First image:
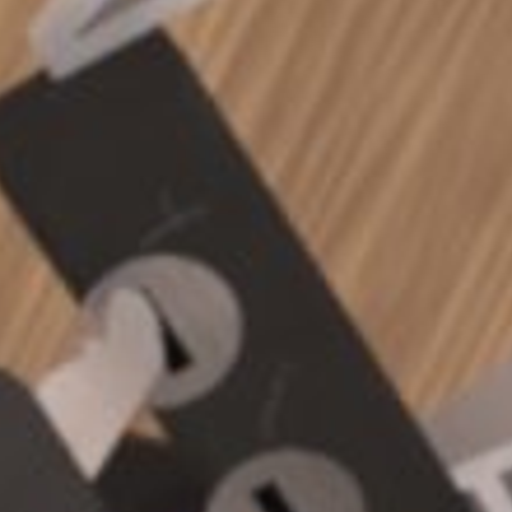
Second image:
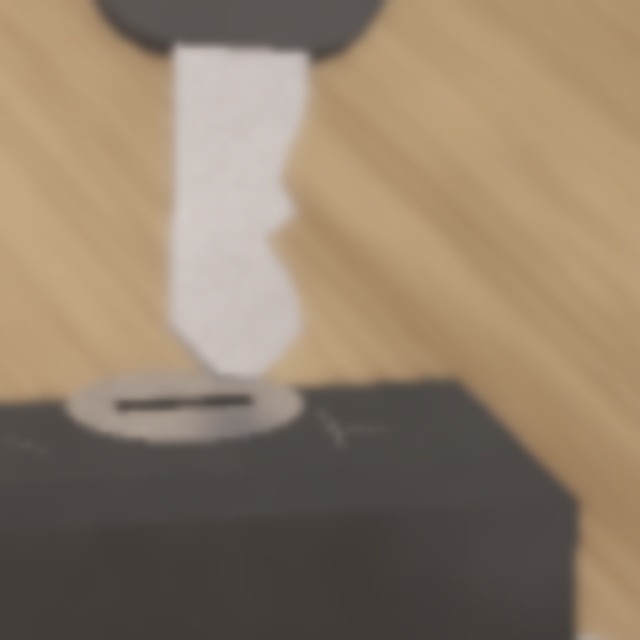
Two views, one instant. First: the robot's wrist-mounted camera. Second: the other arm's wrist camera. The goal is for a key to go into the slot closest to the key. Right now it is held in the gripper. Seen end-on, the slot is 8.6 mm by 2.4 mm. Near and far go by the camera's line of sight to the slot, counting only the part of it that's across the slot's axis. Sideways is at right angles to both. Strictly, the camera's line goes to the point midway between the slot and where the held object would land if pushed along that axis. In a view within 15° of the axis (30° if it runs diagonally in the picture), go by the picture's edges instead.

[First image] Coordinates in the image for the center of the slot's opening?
(158, 332)
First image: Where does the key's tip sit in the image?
(140, 309)
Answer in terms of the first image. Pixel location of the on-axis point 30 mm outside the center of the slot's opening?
(230, 492)
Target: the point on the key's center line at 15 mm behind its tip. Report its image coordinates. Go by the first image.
(78, 402)
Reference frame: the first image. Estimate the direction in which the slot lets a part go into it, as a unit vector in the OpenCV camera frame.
[0.02, -0.31, 0.95]
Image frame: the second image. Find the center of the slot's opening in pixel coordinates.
(183, 403)
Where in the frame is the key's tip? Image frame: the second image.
(237, 378)
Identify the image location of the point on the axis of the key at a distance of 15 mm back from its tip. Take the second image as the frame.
(238, 148)
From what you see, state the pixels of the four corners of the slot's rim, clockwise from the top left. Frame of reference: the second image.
(112, 401), (249, 394), (256, 405), (116, 413)
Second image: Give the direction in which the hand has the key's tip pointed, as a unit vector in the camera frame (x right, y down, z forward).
[-0.04, 0.96, -0.29]
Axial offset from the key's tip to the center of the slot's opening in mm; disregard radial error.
1.4 mm
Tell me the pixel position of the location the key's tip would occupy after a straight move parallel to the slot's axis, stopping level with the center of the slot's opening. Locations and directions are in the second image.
(237, 400)
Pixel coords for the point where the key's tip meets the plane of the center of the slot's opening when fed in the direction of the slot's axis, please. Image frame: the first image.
(137, 303)
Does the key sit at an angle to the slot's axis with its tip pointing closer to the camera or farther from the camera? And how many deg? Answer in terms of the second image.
30° closer
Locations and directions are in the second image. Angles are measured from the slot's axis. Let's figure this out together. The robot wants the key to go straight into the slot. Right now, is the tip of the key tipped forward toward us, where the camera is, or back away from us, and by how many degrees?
Forward toward us, 30 degrees.
